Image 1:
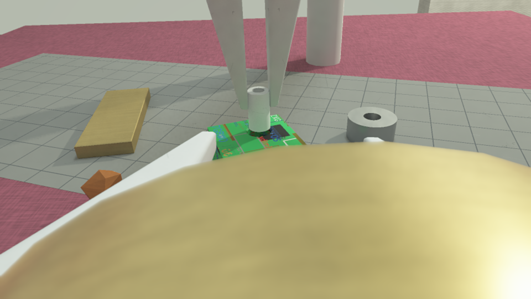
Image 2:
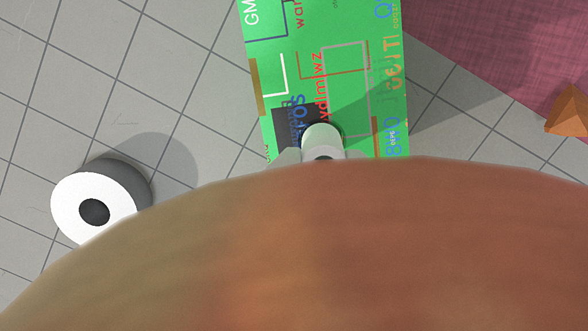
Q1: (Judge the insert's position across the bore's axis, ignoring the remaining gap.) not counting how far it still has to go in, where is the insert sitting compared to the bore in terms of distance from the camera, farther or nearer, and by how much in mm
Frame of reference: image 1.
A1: nearer, 0.7 mm
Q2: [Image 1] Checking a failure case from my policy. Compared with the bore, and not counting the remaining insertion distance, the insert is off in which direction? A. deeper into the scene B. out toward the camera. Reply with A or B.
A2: B
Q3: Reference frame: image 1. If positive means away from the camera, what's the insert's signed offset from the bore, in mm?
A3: -0.7 mm
